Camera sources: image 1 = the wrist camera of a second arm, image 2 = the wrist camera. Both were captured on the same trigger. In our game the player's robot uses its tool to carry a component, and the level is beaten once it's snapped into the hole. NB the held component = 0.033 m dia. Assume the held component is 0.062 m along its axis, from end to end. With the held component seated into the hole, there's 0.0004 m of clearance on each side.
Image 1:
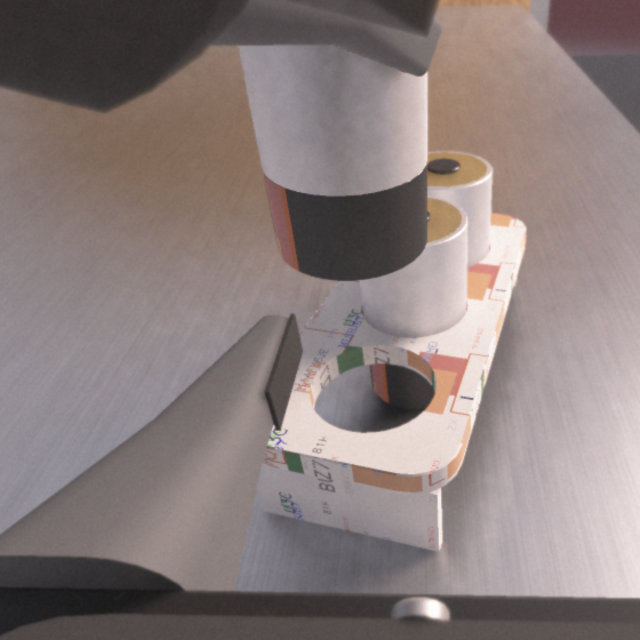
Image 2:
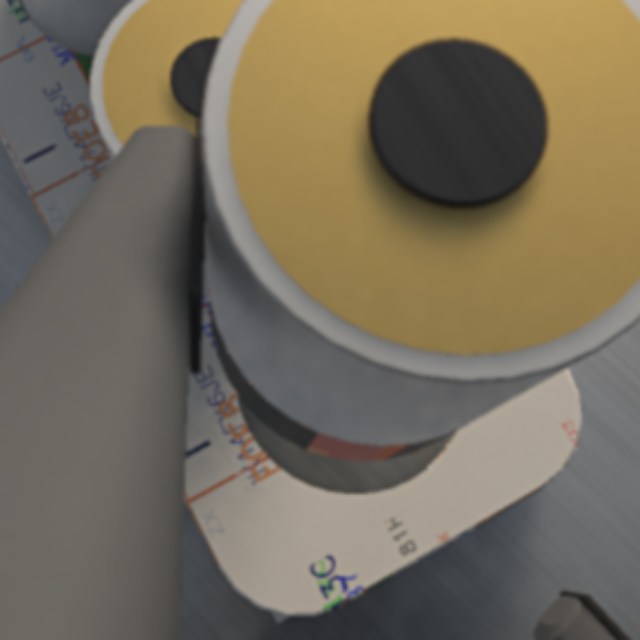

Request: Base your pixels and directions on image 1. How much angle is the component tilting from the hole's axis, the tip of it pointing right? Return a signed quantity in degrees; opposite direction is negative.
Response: -1
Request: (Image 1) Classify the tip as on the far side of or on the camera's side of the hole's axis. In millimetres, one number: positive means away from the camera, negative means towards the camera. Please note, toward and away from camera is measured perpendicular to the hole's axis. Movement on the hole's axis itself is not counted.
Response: 1.1
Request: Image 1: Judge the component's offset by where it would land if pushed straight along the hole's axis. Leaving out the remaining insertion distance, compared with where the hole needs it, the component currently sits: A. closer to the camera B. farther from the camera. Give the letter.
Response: B
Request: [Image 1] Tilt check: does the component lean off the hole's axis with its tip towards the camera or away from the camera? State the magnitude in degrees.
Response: 3 deg away
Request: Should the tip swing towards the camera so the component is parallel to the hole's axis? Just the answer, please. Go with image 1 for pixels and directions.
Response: Yes
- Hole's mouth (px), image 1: (373, 385)
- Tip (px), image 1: (353, 239)
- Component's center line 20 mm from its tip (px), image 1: (345, 153)
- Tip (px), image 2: (357, 308)
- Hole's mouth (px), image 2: (350, 372)
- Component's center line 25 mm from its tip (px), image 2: (385, 256)
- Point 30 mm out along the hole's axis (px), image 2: (362, 333)
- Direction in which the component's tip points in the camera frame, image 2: [0.01, 0.33, 0.94]
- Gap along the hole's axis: 43.5 mm
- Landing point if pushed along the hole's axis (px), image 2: (342, 371)
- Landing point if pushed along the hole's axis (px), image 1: (371, 382)
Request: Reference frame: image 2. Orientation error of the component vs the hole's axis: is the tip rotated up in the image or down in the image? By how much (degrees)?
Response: 1 deg up
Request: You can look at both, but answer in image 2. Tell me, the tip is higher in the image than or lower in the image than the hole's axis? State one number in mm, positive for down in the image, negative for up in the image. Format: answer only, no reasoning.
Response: -0.2
